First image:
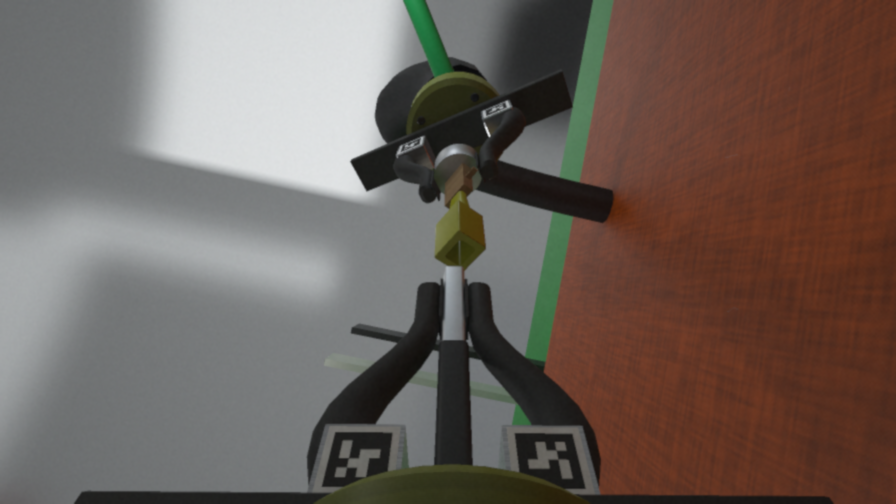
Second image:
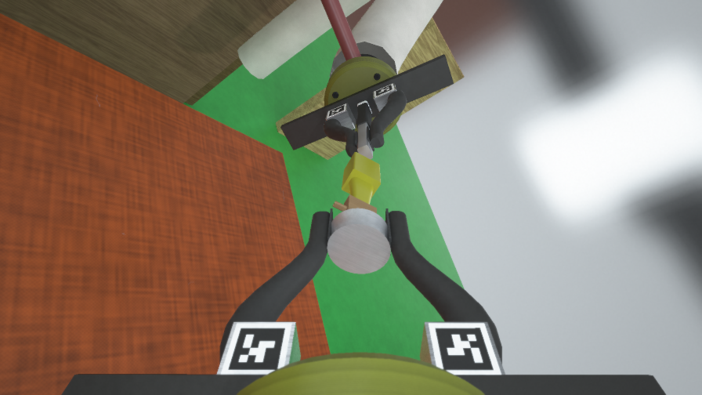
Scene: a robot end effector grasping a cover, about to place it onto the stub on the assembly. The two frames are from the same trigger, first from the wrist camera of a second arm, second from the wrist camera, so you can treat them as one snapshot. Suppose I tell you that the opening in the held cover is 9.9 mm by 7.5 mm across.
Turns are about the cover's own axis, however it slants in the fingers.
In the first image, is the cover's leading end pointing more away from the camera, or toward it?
Toward
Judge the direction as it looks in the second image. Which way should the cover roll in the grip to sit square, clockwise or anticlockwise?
Anticlockwise
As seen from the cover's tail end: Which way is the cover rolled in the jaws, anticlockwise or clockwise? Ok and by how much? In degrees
29.6 deg clockwise
